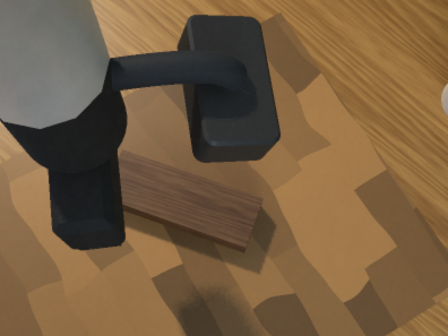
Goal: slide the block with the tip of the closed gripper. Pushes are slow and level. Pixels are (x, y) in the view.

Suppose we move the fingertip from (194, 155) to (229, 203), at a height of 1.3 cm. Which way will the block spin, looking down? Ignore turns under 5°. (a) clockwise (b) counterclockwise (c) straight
a
